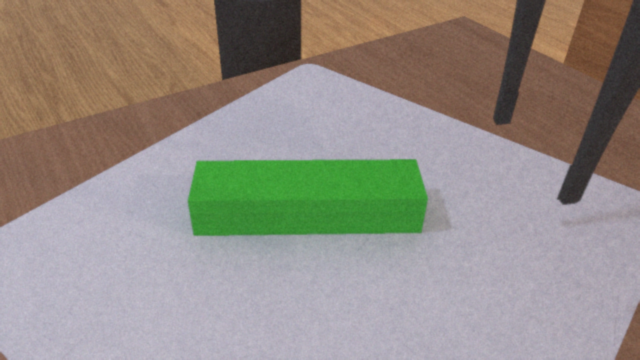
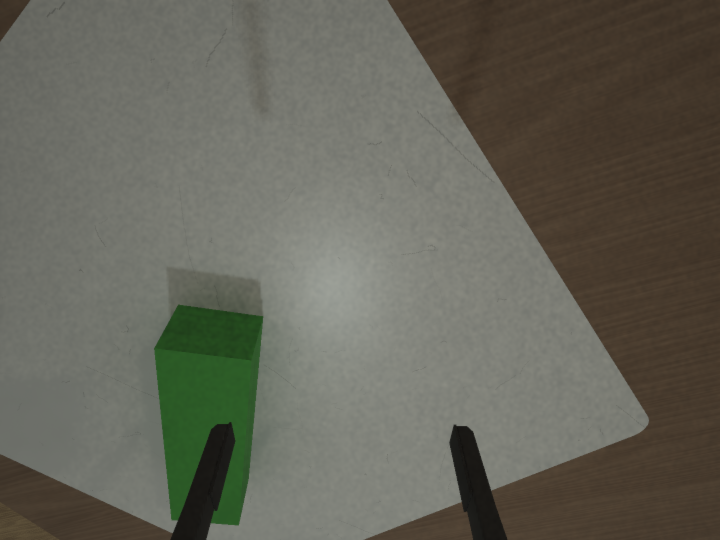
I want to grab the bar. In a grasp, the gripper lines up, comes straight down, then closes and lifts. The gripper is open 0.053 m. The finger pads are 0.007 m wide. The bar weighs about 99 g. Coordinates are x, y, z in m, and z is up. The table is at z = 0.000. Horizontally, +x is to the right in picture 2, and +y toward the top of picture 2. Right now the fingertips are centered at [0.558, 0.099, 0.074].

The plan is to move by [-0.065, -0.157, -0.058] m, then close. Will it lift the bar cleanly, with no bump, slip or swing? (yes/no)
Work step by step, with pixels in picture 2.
Open fingertips: [187, 516] and [282, 516]
Their height above the table: 0.016 m
Way in: clear.
Between the pads: nothing. They close 0.006 m to the side of it.
Answer: no
